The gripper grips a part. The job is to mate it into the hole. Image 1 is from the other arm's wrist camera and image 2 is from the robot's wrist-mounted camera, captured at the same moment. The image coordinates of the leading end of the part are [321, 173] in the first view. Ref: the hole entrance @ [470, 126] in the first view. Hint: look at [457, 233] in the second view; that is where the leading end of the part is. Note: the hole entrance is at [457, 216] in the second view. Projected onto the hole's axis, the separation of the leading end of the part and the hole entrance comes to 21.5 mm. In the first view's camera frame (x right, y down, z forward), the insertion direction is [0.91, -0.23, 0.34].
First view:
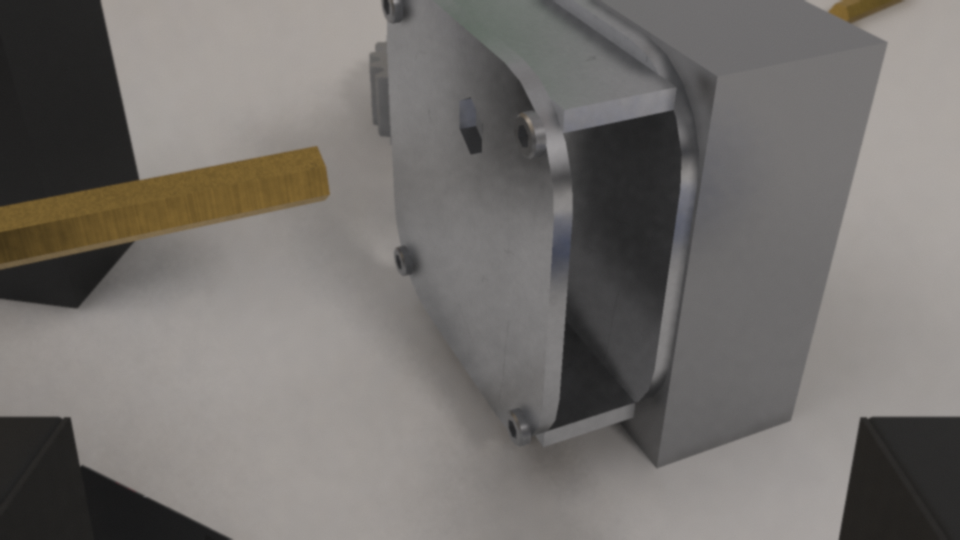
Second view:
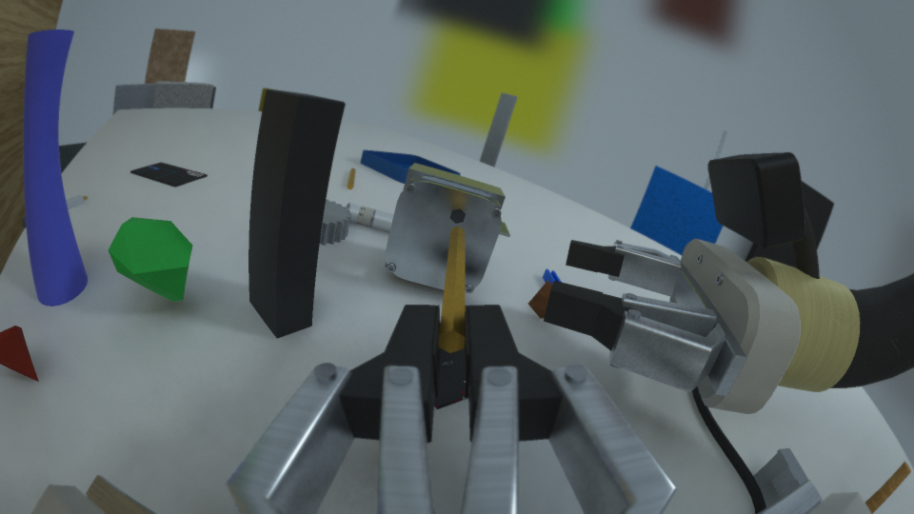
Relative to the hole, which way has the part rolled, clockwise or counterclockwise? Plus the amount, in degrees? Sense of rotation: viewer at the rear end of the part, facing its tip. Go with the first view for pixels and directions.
11.0° counterclockwise
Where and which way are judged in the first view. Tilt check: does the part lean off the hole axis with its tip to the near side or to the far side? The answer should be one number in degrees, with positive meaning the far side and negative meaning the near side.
-0.5
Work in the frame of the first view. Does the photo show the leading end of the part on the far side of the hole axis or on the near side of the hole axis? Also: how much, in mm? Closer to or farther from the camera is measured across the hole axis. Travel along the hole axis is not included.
0.5 mm to the far side
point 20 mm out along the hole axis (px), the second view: [457, 228]
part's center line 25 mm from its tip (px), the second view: [456, 253]
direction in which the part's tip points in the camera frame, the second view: [0.02, -0.39, 0.92]
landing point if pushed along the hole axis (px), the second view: [457, 220]
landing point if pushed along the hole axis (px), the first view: [472, 142]
